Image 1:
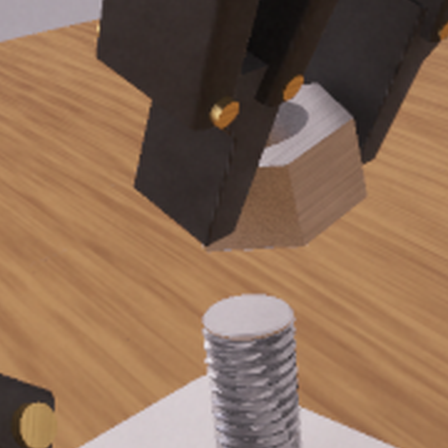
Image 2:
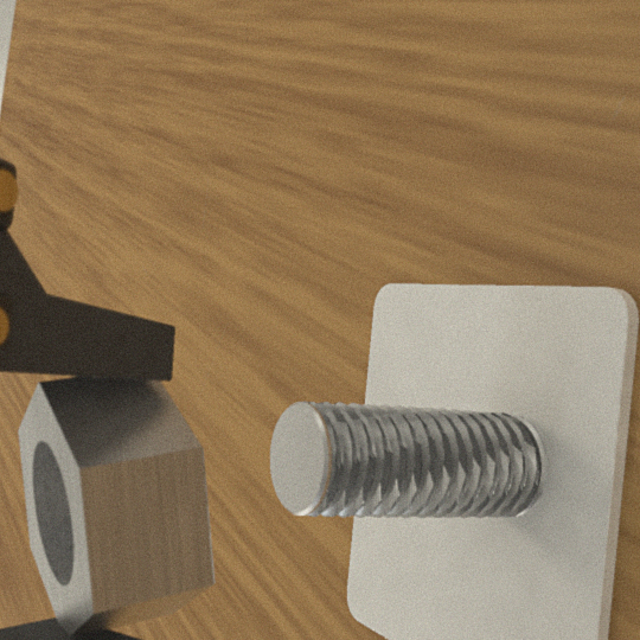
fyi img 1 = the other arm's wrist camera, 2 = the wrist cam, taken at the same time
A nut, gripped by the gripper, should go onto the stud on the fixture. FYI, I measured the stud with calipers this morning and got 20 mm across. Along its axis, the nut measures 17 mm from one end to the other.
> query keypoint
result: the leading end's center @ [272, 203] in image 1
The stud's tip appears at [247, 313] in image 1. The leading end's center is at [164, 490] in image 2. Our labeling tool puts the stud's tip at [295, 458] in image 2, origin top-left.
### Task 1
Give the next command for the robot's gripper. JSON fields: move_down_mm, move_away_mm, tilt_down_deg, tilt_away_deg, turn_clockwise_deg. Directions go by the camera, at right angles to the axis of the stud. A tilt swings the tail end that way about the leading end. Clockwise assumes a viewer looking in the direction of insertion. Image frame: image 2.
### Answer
{"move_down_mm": -5.5, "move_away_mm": 11.9, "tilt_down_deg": -11, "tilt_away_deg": -2, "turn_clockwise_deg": 0}
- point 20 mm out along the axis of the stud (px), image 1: [240, 226]
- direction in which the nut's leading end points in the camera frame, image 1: [0.21, 0.72, 0.67]
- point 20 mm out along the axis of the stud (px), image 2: [188, 454]
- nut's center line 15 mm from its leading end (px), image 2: [65, 510]
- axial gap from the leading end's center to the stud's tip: 28.9 mm
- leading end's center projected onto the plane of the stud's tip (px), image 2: [333, 493]
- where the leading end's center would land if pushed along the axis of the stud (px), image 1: [281, 336]

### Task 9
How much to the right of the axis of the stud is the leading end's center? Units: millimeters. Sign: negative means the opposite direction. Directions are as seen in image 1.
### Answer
6.6

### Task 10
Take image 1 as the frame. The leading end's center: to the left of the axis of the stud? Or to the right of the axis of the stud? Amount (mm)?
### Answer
right, 6.6 mm
